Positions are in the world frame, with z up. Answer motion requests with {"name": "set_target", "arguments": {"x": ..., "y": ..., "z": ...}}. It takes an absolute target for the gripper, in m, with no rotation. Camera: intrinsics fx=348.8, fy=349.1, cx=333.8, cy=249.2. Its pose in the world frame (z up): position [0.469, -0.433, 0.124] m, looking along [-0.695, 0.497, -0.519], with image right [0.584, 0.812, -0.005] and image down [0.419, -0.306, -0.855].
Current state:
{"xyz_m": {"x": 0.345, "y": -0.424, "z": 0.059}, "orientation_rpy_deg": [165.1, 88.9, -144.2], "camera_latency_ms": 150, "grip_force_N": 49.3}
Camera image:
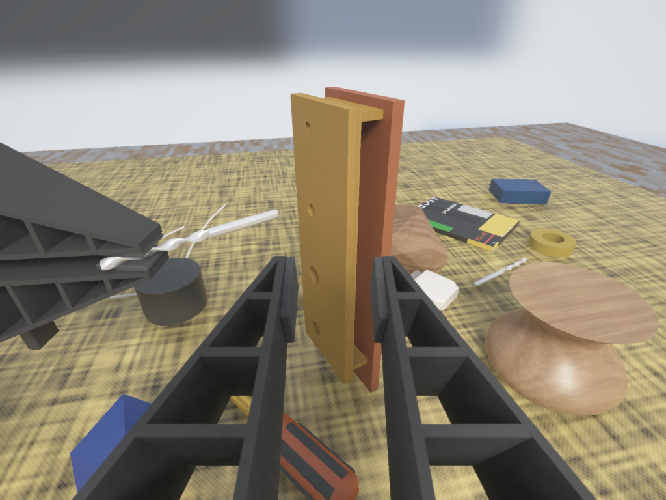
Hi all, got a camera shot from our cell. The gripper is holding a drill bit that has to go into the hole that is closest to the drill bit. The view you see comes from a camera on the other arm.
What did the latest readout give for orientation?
[165.1, 88.9, -144.2]
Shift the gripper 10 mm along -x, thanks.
{"name": "set_target", "arguments": {"x": 0.335, "y": -0.424, "z": 0.059}}
